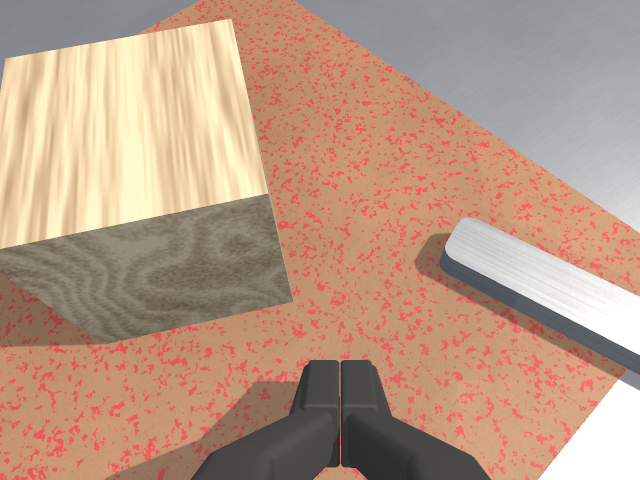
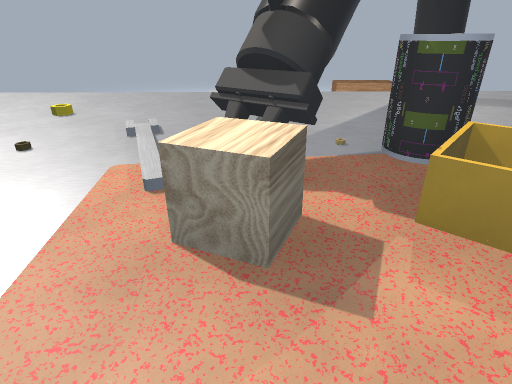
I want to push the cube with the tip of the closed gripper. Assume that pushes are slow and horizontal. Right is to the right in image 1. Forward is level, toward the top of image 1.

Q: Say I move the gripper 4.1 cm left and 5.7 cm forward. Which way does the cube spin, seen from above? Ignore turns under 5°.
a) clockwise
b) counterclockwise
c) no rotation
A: b

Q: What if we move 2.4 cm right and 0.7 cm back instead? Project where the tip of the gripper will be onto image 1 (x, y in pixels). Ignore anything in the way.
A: (434, 413)

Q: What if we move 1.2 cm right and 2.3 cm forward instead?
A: (378, 305)

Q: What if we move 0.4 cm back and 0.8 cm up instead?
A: (341, 397)

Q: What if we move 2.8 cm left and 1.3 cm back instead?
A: (232, 438)
